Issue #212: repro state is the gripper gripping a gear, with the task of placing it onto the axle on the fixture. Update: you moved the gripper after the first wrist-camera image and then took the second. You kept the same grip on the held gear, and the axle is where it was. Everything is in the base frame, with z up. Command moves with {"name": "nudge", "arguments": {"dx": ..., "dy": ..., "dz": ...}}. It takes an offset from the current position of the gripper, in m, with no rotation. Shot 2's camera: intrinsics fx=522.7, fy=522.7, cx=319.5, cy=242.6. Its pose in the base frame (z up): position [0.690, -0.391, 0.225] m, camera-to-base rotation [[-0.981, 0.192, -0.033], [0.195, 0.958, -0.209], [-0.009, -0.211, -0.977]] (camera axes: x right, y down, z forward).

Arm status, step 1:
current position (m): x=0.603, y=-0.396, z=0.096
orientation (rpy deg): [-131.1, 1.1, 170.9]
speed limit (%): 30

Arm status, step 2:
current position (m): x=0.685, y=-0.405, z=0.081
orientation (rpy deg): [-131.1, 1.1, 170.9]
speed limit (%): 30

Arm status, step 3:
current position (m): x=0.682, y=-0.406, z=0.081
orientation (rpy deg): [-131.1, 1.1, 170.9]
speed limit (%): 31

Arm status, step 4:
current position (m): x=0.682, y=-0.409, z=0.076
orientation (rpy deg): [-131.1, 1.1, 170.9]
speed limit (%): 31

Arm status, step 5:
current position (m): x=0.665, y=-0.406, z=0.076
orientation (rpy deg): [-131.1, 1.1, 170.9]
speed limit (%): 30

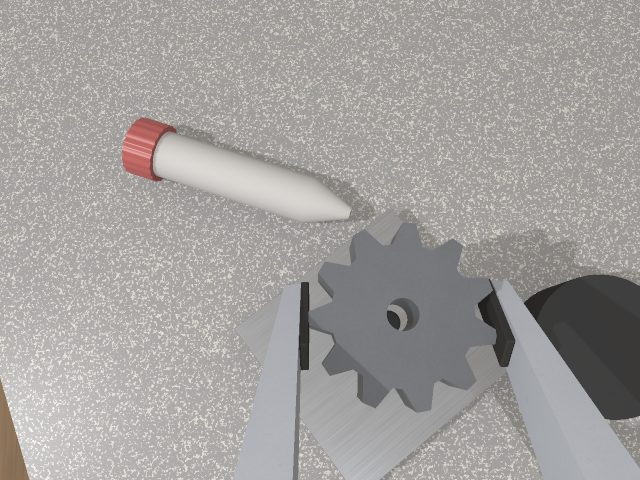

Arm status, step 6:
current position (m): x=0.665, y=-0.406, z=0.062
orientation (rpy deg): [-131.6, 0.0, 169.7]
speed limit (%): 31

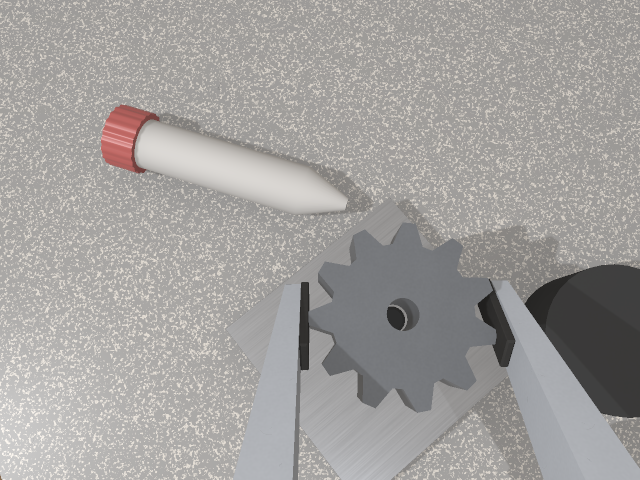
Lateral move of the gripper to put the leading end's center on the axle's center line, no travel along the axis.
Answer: {"name": "nudge", "arguments": {"dx": 0.000, "dy": 0.000, "dz": 0.000}}

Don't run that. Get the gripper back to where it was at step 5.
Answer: {"name": "nudge", "arguments": {"dx": 0.000, "dy": 0.000, "dz": 0.014}}

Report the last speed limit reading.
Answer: 31%
